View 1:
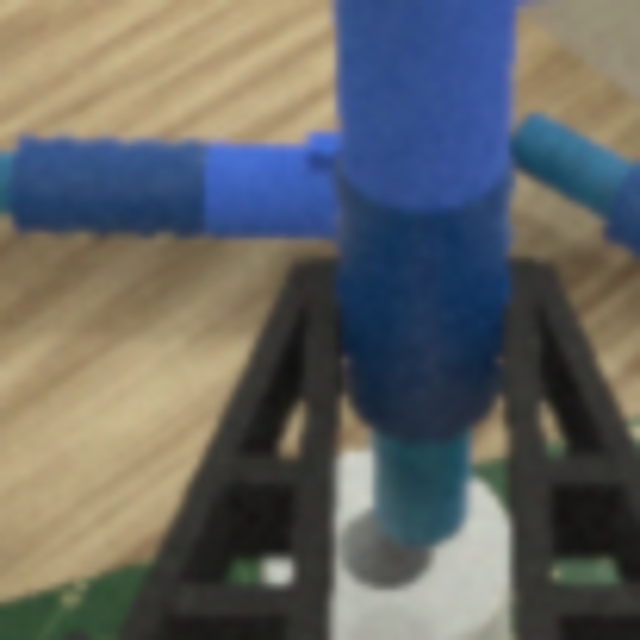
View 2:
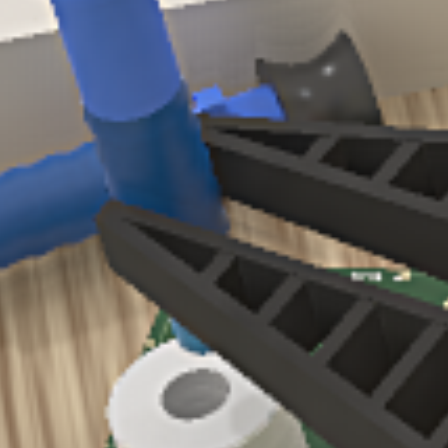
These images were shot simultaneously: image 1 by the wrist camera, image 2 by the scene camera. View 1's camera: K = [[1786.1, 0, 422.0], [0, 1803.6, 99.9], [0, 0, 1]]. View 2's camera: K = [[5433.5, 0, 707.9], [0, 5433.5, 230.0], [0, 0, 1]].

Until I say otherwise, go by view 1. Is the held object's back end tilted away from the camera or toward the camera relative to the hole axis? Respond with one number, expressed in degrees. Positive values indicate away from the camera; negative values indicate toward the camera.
0
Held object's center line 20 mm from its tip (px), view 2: [164, 191]
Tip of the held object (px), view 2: [209, 332]

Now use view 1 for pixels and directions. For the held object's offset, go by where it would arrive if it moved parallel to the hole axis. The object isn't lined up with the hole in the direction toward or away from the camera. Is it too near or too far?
Too near

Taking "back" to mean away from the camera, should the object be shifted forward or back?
back
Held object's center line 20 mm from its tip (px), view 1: [422, 317]
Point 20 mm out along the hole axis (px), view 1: [383, 370]
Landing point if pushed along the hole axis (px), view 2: [225, 384]
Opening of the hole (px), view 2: [195, 394]
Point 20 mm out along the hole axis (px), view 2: [150, 257]
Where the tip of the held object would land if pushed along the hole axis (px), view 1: [421, 571]
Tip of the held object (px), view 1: [421, 508]
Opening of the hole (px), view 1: [387, 546]

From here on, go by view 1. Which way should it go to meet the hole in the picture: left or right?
Left

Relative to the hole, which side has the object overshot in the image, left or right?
Right
